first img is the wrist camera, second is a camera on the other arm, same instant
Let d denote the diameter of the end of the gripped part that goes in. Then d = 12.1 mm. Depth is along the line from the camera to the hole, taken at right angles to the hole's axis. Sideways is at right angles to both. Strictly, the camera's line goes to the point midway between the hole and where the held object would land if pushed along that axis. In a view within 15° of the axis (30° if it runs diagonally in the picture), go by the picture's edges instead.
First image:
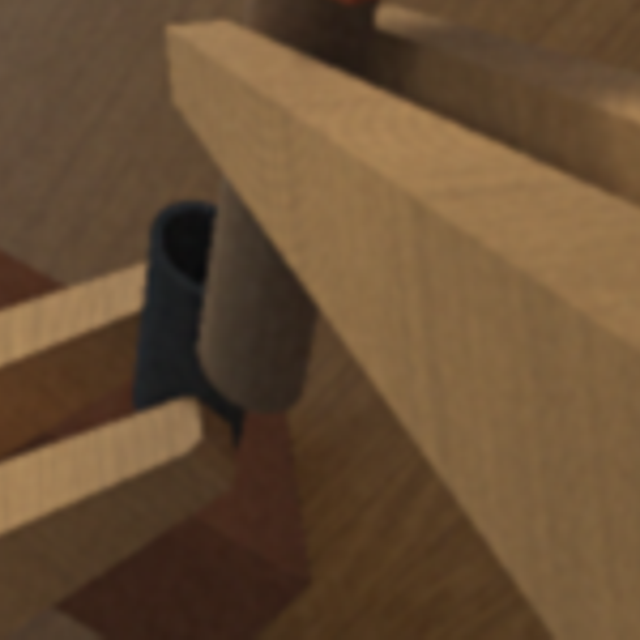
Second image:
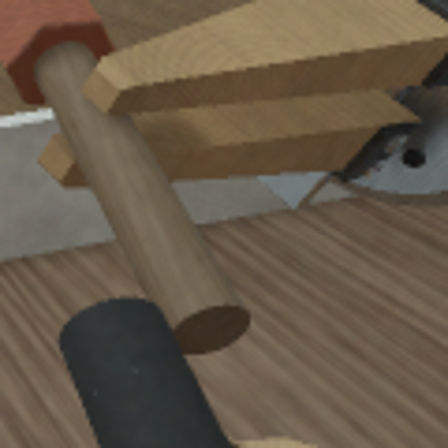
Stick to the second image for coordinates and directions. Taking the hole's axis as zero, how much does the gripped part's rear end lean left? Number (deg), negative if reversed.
0.1
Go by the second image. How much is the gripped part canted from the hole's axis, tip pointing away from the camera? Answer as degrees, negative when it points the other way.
0.2
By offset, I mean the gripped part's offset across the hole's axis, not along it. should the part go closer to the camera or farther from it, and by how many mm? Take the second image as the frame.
closer to the camera, 10.2 mm
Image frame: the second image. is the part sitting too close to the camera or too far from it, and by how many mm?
too far from the camera, 10.2 mm
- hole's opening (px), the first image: [209, 248]
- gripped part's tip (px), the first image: [250, 363]
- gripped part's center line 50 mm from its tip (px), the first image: [302, 50]
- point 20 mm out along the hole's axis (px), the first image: [224, 140]
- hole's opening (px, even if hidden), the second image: [110, 330]
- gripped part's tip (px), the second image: [210, 330]
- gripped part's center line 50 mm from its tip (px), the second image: [91, 116]
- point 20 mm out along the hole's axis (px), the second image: [65, 231]
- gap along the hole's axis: 0.5 mm
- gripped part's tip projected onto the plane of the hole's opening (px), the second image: [211, 333]
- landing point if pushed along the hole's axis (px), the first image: [250, 366]
